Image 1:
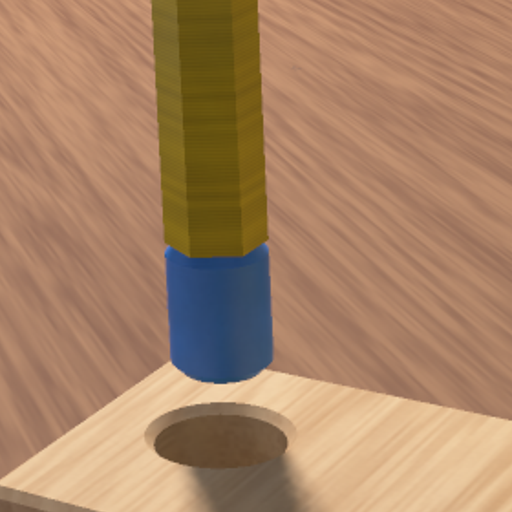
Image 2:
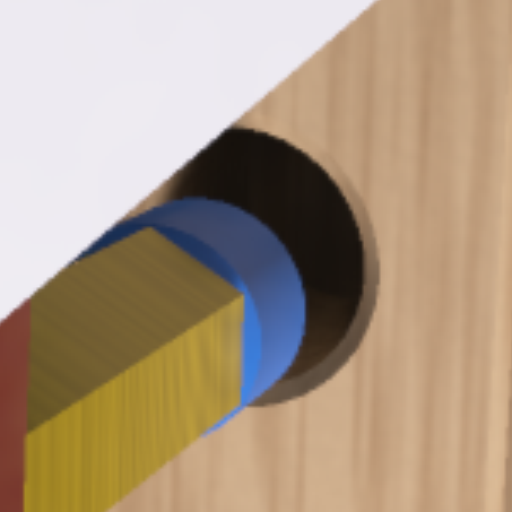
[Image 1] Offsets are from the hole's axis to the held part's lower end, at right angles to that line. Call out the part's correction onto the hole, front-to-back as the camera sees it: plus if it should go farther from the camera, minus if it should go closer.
-1 mm
